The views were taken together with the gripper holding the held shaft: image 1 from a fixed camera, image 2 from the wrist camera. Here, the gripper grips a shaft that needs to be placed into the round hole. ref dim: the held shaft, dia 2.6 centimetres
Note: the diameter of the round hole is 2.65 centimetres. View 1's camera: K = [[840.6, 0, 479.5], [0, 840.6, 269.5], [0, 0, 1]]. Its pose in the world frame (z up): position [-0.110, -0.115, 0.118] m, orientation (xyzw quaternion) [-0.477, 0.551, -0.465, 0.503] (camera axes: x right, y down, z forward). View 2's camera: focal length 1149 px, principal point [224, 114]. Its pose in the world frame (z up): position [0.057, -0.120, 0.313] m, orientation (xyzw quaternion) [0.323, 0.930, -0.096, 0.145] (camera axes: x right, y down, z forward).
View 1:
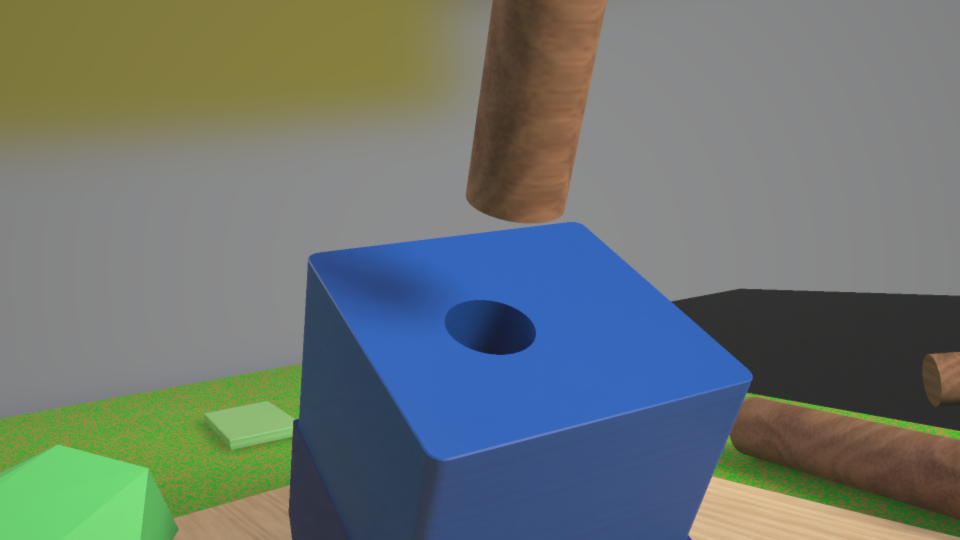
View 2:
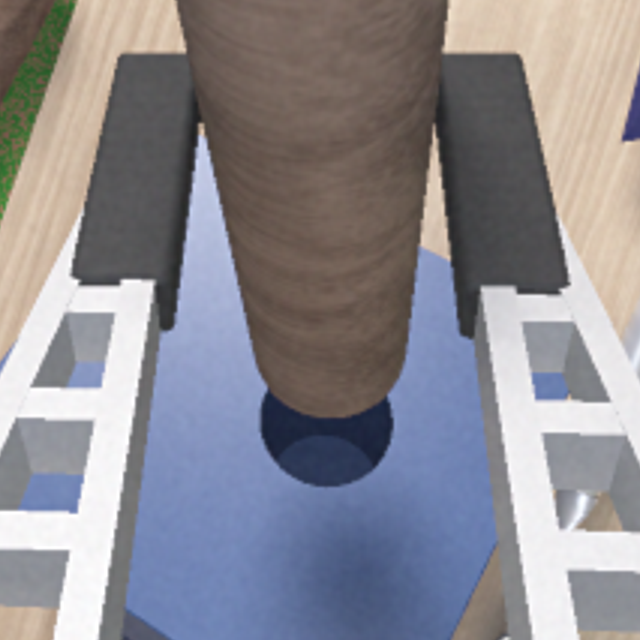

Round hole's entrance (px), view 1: [490, 326]
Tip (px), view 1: [515, 201]
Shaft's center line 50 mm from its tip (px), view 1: [548, 5]
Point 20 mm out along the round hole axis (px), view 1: [502, 266]
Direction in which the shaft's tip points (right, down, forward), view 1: [-0.13, 0.87, 0.47]
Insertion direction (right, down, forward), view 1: [-0.15, 0.84, 0.51]
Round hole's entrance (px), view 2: [326, 419]
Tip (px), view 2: [329, 341]
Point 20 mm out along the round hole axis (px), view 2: [327, 384]
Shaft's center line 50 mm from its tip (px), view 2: [322, 212]
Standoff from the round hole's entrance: 40 mm
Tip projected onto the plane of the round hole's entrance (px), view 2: [326, 419]
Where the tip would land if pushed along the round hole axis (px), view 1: [490, 326]
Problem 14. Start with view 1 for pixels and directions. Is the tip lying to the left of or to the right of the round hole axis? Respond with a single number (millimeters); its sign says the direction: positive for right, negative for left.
0
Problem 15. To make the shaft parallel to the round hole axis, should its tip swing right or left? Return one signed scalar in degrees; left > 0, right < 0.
1
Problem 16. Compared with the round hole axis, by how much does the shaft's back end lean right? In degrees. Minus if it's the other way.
-1
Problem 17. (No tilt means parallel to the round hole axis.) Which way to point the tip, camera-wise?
Away from the camera.
